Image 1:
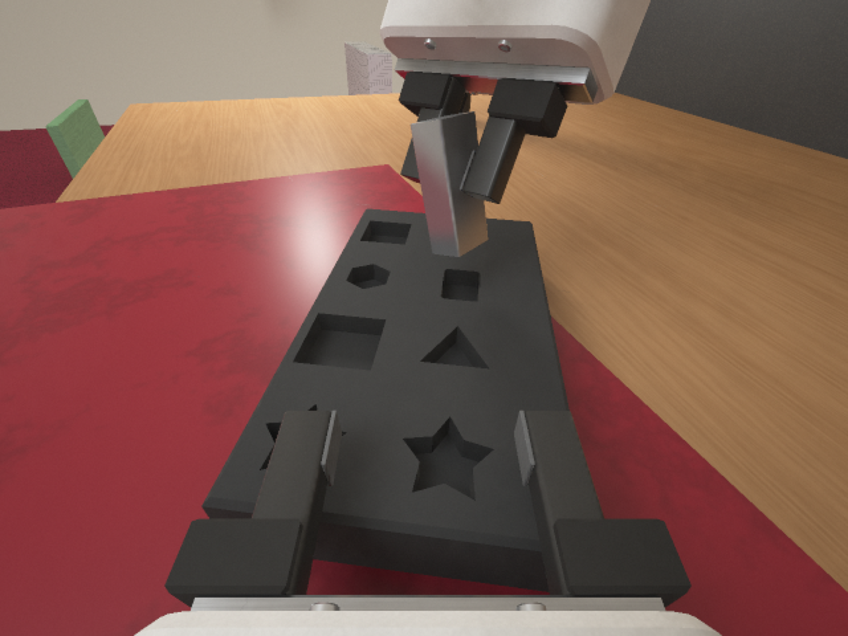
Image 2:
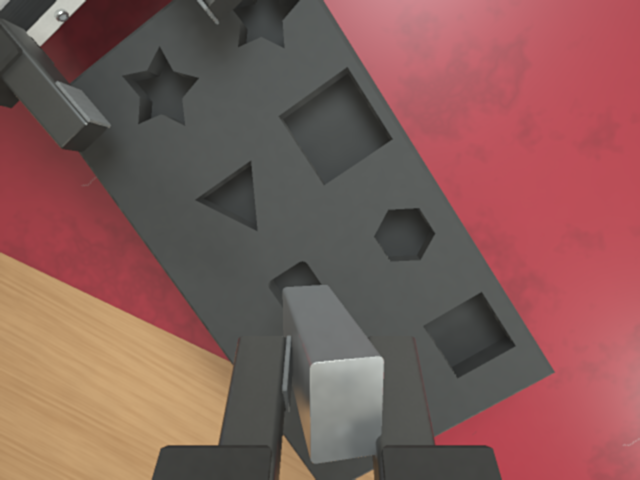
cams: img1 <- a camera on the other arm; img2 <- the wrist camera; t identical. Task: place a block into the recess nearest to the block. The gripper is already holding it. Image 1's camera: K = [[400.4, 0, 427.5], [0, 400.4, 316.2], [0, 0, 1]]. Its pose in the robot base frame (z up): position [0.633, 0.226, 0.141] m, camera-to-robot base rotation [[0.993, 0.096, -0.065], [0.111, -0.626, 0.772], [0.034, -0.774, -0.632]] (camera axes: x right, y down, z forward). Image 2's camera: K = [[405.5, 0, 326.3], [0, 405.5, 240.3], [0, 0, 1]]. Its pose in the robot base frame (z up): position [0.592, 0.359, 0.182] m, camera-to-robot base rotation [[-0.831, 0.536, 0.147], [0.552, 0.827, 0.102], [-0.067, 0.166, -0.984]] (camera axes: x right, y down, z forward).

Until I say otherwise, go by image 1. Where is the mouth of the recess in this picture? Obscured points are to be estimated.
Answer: [461, 284]
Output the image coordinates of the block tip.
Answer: [460, 246]
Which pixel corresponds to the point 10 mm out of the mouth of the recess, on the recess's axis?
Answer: [463, 267]
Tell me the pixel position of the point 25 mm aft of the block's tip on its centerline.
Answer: [453, 192]
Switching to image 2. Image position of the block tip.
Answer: [306, 319]
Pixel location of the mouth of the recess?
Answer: [303, 298]
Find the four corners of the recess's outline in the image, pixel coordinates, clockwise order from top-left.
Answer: [265, 283], [304, 258], [341, 313], [302, 336]
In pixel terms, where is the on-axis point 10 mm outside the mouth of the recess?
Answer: [300, 306]
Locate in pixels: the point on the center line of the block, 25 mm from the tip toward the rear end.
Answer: [320, 350]
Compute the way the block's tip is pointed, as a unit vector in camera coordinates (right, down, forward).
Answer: [-0.21, -0.18, 0.96]
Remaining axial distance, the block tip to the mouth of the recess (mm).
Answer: 19.2 mm
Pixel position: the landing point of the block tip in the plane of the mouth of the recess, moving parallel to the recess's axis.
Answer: [312, 301]
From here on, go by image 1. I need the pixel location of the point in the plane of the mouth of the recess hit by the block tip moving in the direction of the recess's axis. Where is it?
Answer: [457, 280]
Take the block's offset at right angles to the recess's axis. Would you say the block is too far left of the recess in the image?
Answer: Yes
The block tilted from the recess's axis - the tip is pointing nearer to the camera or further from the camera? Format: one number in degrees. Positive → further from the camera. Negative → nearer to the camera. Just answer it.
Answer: -10
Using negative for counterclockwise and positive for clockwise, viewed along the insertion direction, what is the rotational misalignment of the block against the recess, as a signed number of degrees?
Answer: +34°
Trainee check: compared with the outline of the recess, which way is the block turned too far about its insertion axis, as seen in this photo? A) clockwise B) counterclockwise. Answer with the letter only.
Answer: A
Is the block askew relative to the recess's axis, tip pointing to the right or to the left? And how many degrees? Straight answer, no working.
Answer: 13° right
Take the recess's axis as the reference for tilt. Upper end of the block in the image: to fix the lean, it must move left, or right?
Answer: right
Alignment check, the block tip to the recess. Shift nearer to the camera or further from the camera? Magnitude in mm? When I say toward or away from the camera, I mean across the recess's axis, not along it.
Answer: 2.9 mm nearer
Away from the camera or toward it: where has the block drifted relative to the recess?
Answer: Away from it
